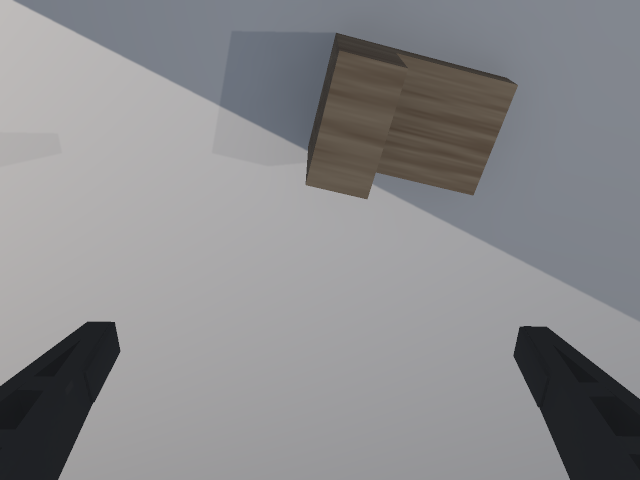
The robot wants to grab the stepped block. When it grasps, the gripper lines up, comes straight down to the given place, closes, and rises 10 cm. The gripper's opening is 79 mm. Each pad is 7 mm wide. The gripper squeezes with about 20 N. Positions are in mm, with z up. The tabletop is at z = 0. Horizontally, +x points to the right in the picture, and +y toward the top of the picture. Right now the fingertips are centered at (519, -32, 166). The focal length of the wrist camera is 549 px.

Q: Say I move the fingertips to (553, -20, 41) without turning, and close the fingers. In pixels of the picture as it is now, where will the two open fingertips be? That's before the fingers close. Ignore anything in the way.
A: (304, 117) and (505, 119)

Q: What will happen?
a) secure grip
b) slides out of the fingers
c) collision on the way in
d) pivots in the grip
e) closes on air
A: a
